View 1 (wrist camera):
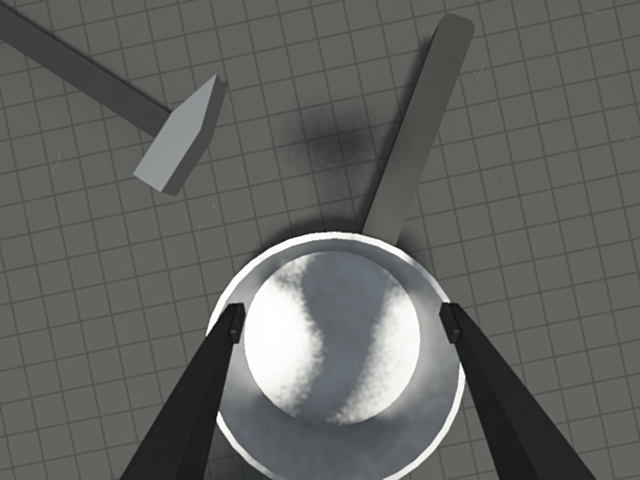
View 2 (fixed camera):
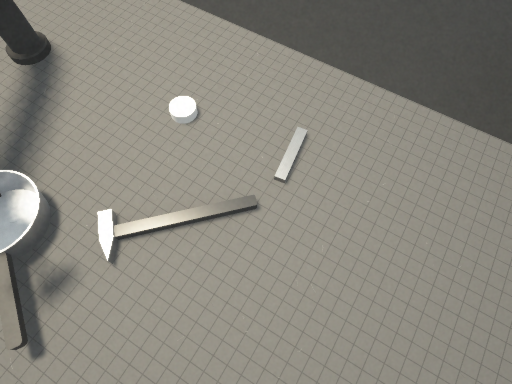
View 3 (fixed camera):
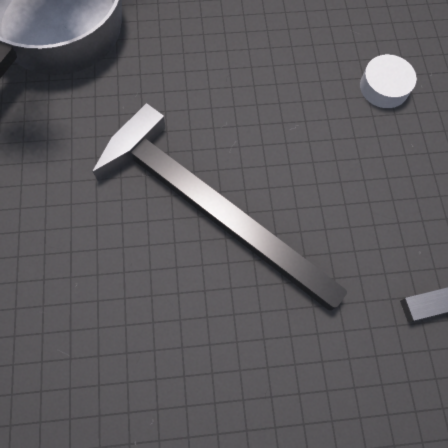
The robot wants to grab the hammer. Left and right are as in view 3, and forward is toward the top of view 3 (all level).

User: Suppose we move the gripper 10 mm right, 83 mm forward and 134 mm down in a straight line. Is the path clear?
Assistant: No
